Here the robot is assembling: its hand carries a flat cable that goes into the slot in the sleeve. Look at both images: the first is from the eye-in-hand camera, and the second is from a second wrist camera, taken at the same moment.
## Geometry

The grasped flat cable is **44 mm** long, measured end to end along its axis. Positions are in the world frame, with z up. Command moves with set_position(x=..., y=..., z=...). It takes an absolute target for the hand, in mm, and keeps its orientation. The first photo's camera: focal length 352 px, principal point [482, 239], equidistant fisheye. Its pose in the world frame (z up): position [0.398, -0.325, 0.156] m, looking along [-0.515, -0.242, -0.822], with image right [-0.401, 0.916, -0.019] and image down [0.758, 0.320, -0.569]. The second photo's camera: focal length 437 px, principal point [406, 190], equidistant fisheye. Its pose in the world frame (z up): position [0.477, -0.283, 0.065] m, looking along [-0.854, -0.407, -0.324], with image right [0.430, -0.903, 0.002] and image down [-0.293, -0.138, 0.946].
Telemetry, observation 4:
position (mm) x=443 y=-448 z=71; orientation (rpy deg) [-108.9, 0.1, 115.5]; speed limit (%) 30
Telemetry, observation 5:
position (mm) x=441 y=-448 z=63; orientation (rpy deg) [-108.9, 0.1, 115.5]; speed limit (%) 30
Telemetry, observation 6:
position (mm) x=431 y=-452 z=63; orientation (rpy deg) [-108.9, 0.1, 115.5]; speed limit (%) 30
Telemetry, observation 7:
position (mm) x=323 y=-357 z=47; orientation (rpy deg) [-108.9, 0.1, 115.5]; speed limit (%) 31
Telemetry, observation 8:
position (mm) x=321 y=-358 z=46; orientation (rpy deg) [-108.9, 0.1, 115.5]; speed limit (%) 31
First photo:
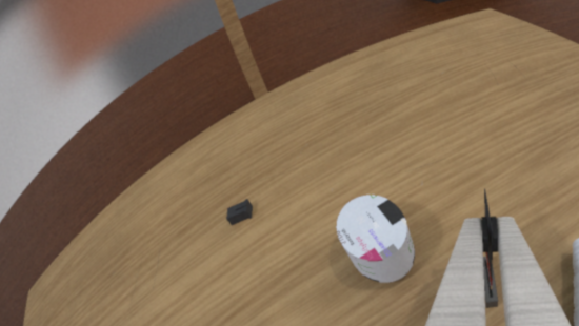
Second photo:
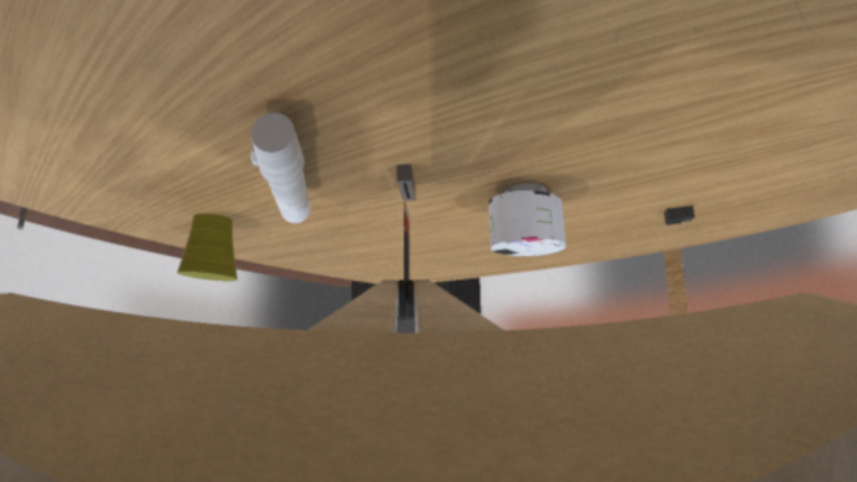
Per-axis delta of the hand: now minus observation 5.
x=-120 y=90 z=-17
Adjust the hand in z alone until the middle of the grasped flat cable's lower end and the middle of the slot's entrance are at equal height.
set_position(x=321, y=-358, z=39)
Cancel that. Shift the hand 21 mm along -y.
set_position(x=321, y=-379, z=46)
